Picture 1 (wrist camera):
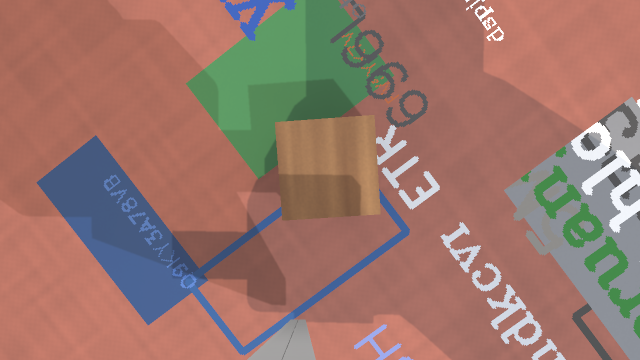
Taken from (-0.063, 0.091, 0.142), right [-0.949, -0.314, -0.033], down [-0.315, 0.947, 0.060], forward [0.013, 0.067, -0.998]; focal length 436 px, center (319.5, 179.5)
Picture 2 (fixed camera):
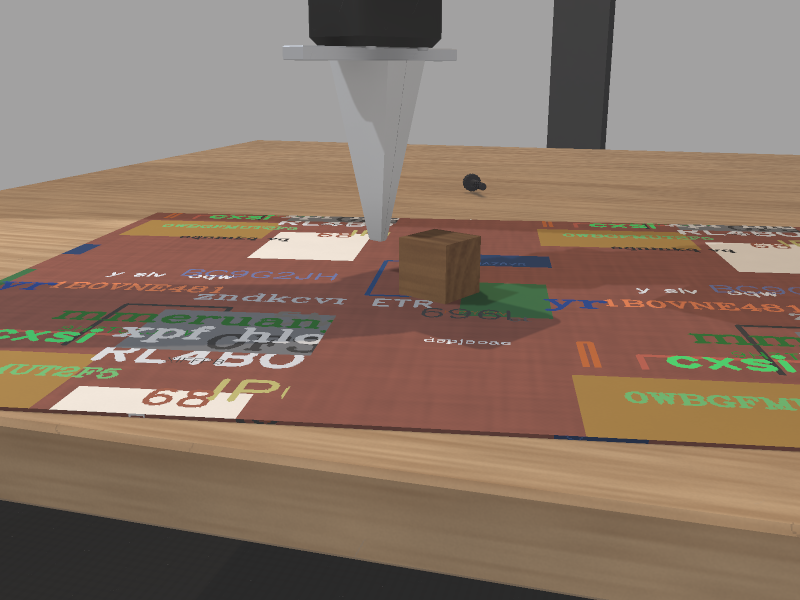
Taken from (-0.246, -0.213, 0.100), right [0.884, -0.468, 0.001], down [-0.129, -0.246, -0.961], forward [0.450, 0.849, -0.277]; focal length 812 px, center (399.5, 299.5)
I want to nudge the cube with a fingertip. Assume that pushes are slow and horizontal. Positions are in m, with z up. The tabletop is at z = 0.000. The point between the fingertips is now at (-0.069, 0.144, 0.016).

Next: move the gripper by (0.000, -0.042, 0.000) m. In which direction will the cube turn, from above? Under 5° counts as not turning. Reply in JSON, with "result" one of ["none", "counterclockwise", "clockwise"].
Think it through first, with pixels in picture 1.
The push goes from (298, 332) to (343, 196).
In picture 1, it goes mostly up.
The center of mass is at (328, 166).
The push's line passes right of the center of mass.
Pushing up, right of the center of mass, turns it counterclockwise.
Answer: {"result": "counterclockwise"}
